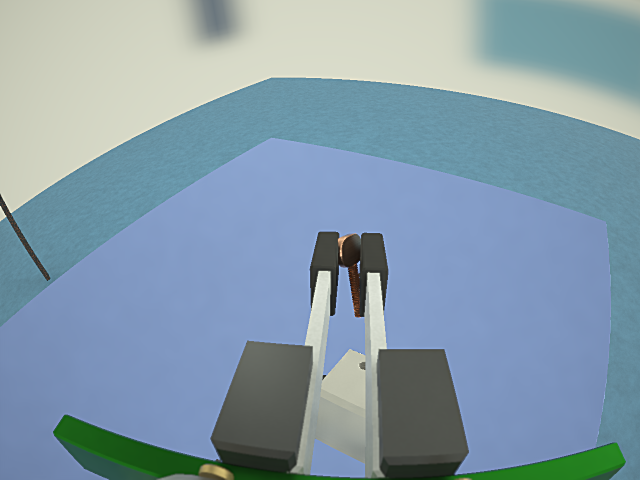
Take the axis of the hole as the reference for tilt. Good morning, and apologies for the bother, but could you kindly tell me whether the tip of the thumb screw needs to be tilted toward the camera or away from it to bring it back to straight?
Away
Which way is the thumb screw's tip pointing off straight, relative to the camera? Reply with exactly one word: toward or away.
toward
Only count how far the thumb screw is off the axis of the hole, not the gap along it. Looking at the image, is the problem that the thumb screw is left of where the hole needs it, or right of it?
It's left of it.
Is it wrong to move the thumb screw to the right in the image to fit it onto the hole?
No
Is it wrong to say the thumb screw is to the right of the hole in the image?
Yes
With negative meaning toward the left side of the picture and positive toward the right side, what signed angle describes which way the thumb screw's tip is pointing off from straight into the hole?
+12°
